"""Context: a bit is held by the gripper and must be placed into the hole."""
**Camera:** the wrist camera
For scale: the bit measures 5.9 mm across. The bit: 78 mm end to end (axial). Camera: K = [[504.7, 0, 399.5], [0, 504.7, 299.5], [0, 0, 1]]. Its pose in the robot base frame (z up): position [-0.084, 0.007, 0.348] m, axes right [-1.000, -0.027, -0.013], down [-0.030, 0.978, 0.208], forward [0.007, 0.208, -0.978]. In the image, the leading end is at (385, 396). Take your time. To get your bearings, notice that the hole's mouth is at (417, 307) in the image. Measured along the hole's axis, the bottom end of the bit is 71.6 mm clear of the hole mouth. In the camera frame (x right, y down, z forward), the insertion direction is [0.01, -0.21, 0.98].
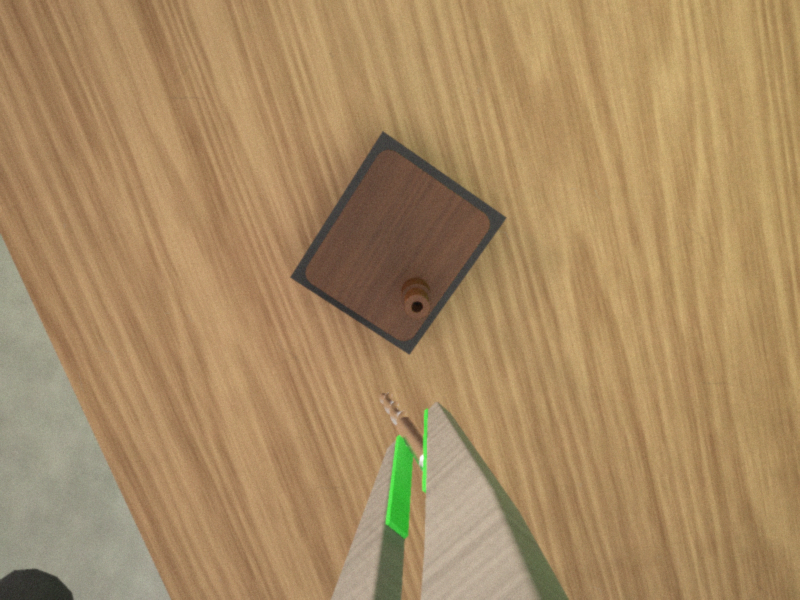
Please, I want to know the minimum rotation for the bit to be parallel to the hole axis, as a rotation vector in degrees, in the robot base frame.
[-10, 11, 0]

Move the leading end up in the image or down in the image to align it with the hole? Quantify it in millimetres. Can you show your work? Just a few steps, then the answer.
Leading end at (385, 396), hole at (417, 307)
Gap along the axis ≈ 71.6 mm
Pushed straight in, it lands at (390, 344)
Its miss has a component of 37.5 px down in the image
Scale that way ≈ 1.78 px/mm
Offset = 37.5 / 1.78 = 21.1 mm
=> up, 21.1 mm

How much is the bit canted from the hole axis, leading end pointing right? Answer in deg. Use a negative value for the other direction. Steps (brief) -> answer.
Leading end at (385, 396)
50 mm back along its center line: (409, 431)
If it were straight, that would be at (378, 459)
The difference has a component of 30.7 px right
At about 3.2 px/mm, that's 30.7 / 3.2 = 9.6 mm
Its rear end leans asin(9.6 / 50) = 11° that way, so its leading end points left
=> -11

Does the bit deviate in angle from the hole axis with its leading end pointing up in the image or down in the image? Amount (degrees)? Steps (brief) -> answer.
Leading end at (385, 396)
50 mm back along its center line: (409, 431)
If it were straight, that would be at (378, 459)
The difference has a component of 25.1 px up in the image
At about 2.94 px/mm, that's 25.1 / 2.94 = 8.5 mm
Its rear end leans asin(8.5 / 50) = 10° that way, so its leading end points down in the image
=> down, 10 degrees

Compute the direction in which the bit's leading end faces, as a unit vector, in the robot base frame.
[0.19, 0.18, -0.97]

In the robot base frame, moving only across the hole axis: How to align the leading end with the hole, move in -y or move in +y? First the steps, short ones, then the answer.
Move right ≈ 14.4 mm, along [-1.00, -0.03, 0.00]
Move down in the image ≈ -21.1 mm, along [-0.03, 1.00, 0.00]
y: 14.4 × -0.03 + -21.1 × 1.0 = -21.5 mm
=> -y

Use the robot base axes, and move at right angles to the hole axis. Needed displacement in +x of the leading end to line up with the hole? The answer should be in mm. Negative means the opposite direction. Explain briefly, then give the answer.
Move right ≈ 14.4 mm, along [-1.00, -0.03, 0.00]
Move down in the image ≈ -21.1 mm, along [-0.03, 1.00, 0.00]
x: 14.4 × -1.0 + -21.1 × -0.03 = -13.8 mm
=> -13.8

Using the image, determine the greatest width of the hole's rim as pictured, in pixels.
11 px

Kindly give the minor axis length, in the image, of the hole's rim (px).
11 px

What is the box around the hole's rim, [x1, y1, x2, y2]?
[411, 301, 422, 312]

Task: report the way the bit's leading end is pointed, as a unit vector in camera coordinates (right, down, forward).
[-0.18, -0.03, 0.98]

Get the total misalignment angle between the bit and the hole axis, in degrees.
15 degrees
